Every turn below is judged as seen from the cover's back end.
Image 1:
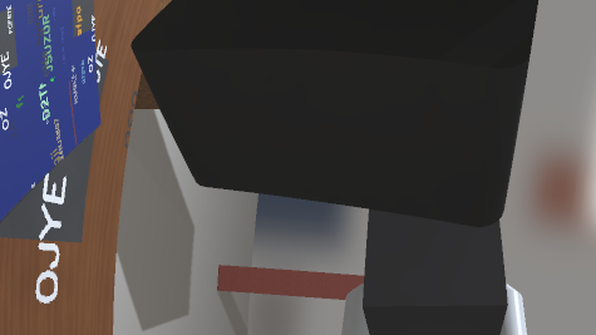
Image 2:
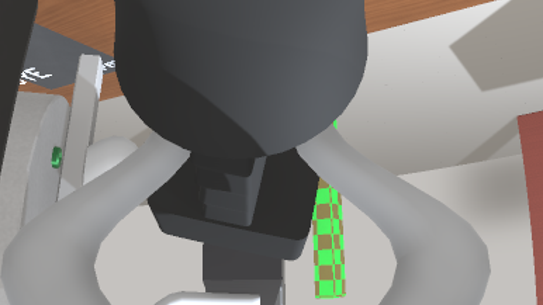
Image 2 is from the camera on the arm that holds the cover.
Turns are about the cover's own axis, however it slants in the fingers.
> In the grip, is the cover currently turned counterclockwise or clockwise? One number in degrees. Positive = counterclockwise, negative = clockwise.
-13.0
